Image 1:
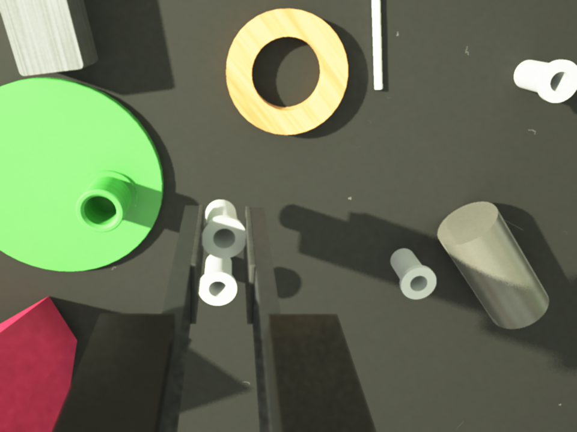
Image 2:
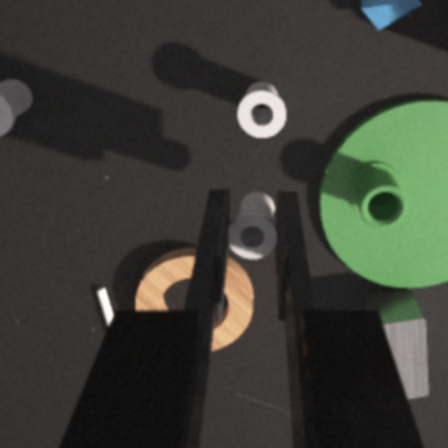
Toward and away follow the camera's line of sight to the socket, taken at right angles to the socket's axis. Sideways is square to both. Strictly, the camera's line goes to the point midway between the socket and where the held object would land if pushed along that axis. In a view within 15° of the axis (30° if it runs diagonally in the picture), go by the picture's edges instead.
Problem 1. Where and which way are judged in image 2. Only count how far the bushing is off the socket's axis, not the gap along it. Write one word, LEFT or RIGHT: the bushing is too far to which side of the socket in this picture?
LEFT
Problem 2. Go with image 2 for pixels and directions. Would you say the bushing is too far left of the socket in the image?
Yes
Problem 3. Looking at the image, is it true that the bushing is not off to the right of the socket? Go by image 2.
Yes
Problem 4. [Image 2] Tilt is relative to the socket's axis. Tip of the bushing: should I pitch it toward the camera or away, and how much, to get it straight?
Toward, 2°
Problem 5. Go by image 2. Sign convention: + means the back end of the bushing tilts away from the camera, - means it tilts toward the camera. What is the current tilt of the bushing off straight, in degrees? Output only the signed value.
-2
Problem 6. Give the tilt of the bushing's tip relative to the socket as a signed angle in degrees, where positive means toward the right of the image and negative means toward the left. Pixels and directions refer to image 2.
+4°
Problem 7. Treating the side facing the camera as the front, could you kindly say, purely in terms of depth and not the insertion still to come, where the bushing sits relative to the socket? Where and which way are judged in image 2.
In front of it
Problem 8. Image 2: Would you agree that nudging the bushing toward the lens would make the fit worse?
Yes
